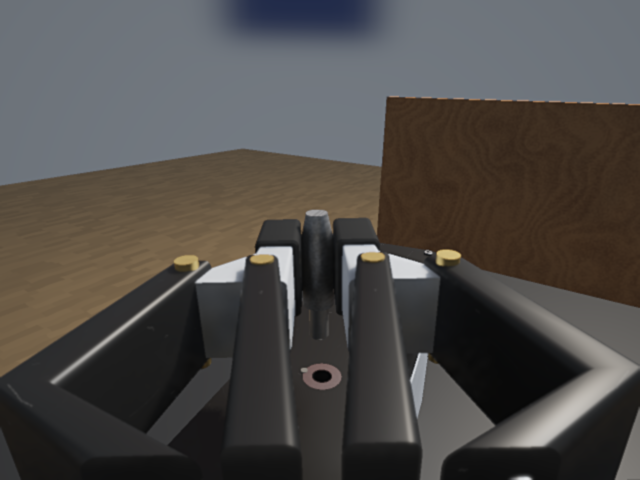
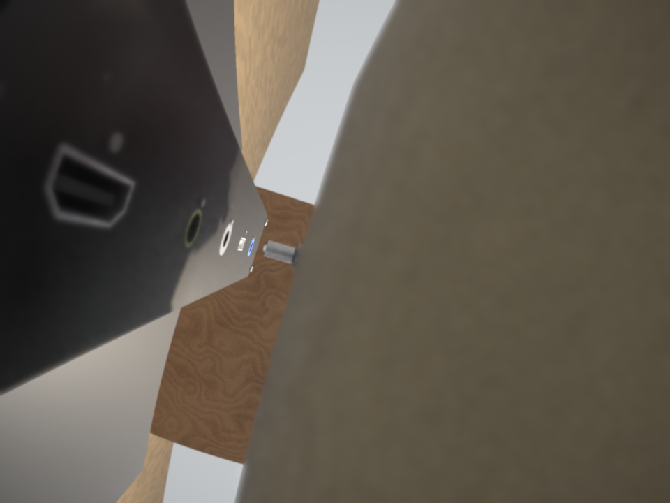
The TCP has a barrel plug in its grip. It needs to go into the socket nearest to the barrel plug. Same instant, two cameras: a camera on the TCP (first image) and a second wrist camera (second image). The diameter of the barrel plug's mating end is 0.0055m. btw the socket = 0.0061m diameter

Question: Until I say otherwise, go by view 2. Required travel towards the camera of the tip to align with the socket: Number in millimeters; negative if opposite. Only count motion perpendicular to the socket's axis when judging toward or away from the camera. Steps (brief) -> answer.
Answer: View 2: tip at [264, 247], socket at [225, 239]
View 1: tip at [319, 336], socket at [322, 376]
Let g be the gap along the axis, d the offset away from view 2's camera, and s the offset downward in view 2
s ≈ -1.3 mm
In view 2 it looks 13.2 mm out along the axis: 0.98 g + 0.2 d = 13.2
In view 1 it looks 10.9 mm out along the axis: 0.78 g + 0.59 d - 0.23 s = 10.9
Solving: g = 13.4 mm, d = 0.2 mm
Final answer: 0.2

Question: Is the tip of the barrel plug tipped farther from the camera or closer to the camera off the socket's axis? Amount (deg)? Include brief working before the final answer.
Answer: If it were straight, the barrel plug would be seen about 86° from end-on
It's seen about 85° from end-on
Its back end leans 86 - 85 = 1° closer to the camera, so its tip points farther from the camera
Final answer: farther, 1°
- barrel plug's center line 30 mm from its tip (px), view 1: [317, 240]
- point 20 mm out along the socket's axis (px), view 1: [323, 318]
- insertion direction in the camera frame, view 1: [-0.02, 0.94, 0.35]
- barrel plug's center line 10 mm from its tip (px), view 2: [292, 255]
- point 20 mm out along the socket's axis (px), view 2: [281, 257]
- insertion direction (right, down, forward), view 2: [-0.94, -0.30, -0.14]
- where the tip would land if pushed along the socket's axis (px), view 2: [227, 235]
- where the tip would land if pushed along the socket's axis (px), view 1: [318, 374]
